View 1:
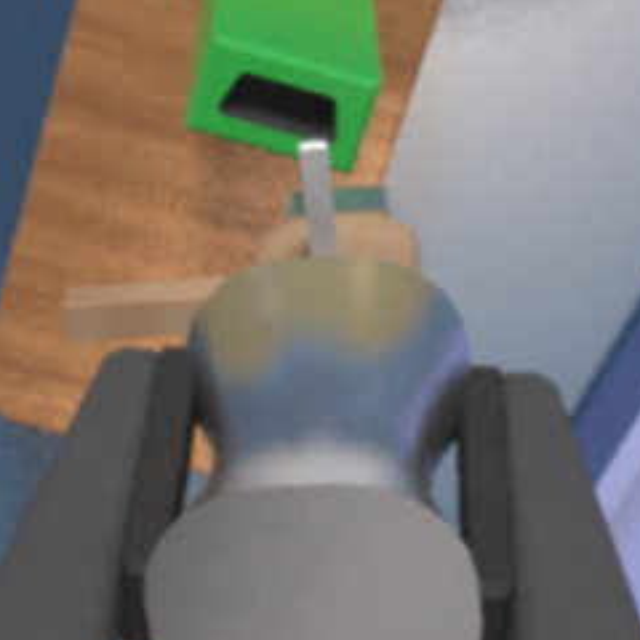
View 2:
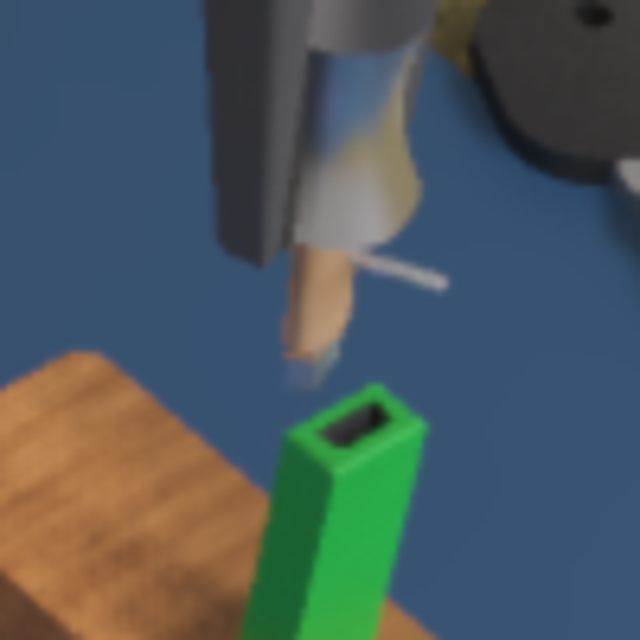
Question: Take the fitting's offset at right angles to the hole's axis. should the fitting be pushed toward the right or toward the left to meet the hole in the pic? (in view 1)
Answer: toward the left
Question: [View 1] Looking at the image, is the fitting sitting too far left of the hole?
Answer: No
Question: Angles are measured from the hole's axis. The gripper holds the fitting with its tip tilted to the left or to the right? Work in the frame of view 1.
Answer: The tip is tilted to the right.
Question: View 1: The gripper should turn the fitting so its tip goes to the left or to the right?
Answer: So the tip goes to the left.
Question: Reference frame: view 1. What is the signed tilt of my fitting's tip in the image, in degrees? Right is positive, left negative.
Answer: 3°
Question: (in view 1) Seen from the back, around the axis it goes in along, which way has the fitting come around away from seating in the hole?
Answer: Counterclockwise
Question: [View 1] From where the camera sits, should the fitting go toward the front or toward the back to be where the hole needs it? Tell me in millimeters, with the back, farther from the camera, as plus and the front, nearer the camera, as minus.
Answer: -3.6 mm
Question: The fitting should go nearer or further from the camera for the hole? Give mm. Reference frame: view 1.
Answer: Nearer, 3.6 mm.
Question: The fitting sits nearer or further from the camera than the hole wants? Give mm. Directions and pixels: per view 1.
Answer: Further, 3.6 mm.
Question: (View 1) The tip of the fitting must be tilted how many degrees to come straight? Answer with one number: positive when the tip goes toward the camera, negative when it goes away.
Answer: -7°
